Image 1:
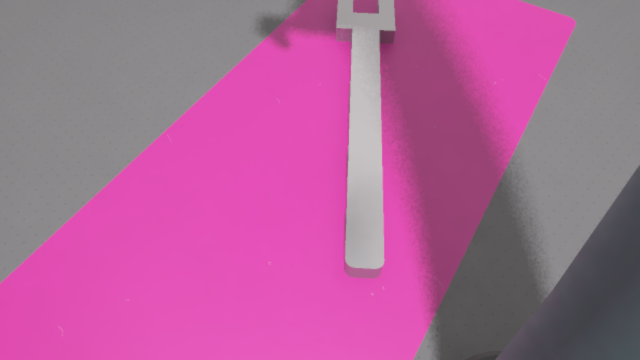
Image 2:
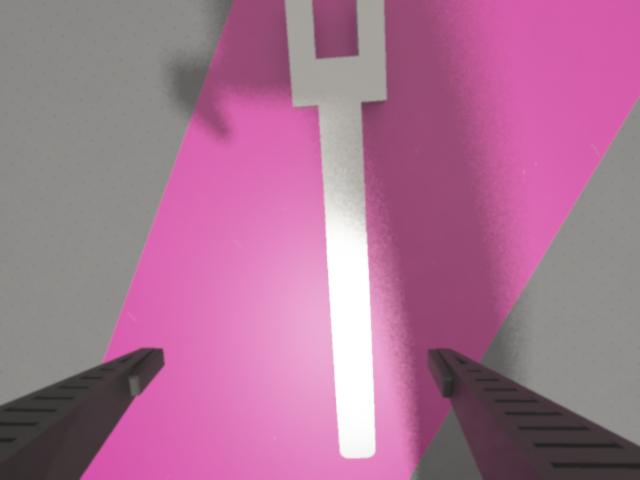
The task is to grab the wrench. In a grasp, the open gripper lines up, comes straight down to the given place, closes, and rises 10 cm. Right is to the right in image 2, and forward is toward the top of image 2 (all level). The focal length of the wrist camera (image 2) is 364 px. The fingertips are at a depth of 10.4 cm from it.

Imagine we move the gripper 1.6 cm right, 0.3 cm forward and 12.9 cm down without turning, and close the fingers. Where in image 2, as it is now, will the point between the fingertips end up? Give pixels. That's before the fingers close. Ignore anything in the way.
(338, 247)

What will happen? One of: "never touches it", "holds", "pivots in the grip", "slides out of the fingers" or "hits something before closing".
holds
